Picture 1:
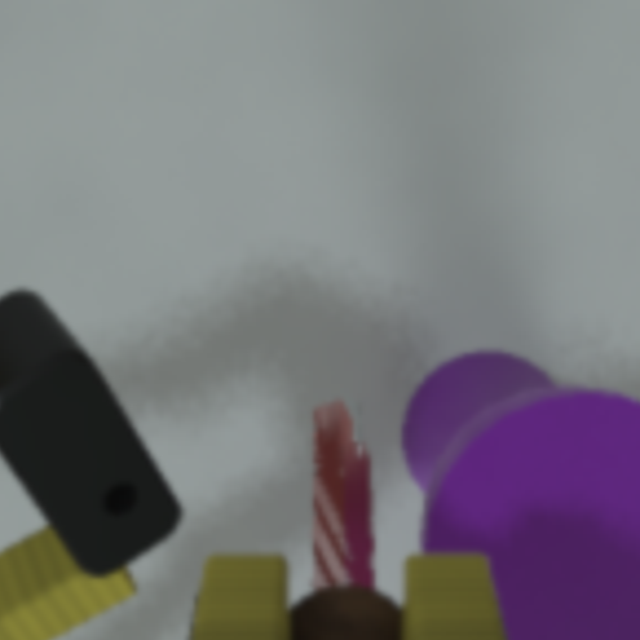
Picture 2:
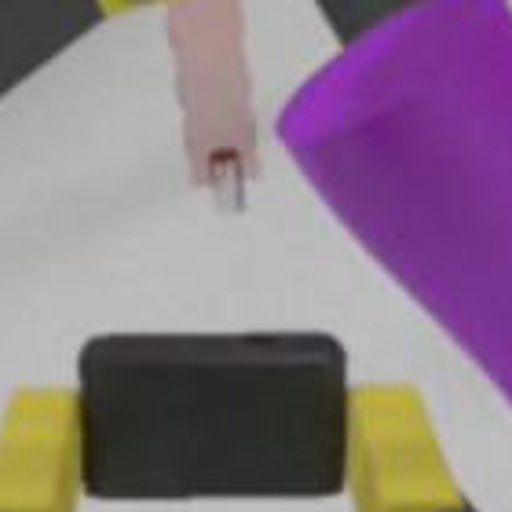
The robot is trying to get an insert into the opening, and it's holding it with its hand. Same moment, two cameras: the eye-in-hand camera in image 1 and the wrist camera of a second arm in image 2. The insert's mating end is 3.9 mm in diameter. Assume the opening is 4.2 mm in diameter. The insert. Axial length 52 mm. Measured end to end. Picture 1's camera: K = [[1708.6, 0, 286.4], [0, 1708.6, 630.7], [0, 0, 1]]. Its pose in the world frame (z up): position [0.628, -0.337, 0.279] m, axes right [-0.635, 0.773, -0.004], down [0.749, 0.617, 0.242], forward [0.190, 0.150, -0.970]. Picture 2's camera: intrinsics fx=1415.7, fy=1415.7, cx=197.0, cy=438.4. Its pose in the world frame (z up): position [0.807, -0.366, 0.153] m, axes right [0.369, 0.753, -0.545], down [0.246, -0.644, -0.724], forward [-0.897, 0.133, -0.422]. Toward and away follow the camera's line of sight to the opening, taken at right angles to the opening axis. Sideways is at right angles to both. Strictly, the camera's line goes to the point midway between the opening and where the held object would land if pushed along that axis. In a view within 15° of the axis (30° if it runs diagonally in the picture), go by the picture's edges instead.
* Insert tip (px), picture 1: (342, 410)
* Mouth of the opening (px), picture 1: (120, 499)
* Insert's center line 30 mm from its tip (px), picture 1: (345, 591)
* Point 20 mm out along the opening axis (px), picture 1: (192, 595)
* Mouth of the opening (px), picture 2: (260, 340)
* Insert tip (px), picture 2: (230, 208)
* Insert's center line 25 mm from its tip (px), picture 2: (205, 24)
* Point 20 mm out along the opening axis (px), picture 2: (260, 158)
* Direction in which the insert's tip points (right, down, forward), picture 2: [0.13, 0.74, 0.66]
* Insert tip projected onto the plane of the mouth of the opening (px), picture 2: (231, 301)
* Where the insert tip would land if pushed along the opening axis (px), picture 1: (292, 360)

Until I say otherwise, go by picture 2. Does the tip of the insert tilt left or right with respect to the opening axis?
Right

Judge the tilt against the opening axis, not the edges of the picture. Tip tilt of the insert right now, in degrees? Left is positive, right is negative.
-6°

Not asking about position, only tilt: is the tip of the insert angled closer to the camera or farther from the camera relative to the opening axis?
Farther

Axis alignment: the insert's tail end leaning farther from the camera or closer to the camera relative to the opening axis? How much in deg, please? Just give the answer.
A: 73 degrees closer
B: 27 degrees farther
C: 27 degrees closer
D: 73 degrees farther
C

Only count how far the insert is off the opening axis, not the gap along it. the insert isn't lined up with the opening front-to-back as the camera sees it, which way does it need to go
forward, toward the camera

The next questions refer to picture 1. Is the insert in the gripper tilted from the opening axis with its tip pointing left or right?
Right

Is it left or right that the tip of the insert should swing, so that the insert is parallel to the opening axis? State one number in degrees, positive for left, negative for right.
25
